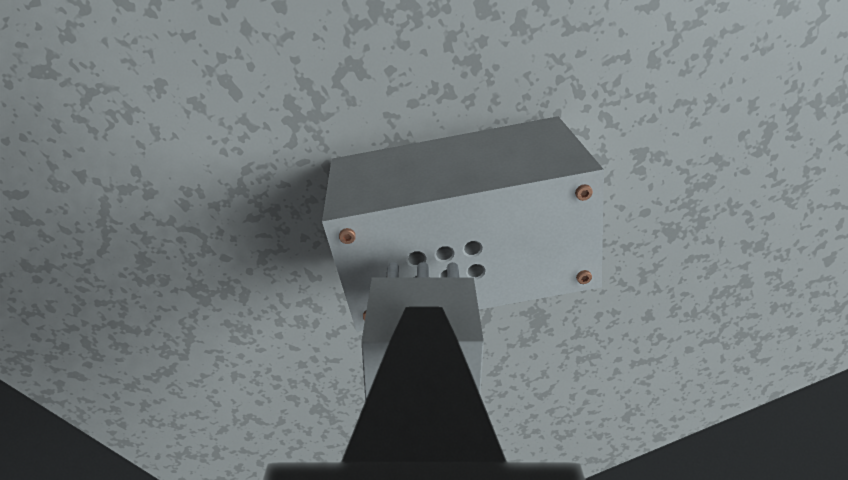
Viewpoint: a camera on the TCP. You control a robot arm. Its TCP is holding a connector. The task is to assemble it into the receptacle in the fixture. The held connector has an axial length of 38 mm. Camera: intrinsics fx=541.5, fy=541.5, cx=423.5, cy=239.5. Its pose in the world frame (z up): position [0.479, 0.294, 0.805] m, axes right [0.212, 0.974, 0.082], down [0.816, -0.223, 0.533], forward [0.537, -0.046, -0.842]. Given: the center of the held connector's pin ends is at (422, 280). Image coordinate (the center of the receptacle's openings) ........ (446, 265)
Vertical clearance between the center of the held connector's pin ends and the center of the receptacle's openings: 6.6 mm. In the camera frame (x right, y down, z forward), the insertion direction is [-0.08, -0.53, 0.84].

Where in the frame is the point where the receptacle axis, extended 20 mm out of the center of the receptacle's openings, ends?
(455, 310)

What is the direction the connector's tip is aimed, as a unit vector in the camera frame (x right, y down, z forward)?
[0.00, -0.46, 0.89]

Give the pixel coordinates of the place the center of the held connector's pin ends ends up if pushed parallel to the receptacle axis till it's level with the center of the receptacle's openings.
(421, 266)

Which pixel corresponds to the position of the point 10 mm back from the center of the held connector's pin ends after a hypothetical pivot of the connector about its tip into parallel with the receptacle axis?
(426, 303)

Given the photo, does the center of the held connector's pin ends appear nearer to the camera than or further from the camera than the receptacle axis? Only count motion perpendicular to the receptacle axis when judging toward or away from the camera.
Nearer

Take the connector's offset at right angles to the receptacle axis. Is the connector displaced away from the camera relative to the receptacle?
No

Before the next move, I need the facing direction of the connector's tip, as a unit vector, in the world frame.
[0.10, 0.06, -0.99]

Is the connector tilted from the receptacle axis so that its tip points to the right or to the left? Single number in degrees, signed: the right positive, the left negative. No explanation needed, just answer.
3.9

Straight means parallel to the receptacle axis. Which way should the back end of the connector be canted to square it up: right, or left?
It should be canted right.

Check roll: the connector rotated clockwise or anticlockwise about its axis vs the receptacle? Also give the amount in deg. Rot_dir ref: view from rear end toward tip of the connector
Clockwise, 9.5°

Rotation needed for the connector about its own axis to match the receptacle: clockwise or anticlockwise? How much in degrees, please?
Anticlockwise, 9.5°

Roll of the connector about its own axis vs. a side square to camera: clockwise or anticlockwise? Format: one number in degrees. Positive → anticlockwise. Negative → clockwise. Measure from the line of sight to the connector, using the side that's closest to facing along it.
0.2

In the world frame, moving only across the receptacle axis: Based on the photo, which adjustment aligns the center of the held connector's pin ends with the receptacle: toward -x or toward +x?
+x

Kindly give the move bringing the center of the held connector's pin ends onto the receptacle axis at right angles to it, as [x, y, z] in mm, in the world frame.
[1.8, 7.1, 0.0]

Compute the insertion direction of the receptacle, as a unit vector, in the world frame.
[0.00, 0.00, -1.00]
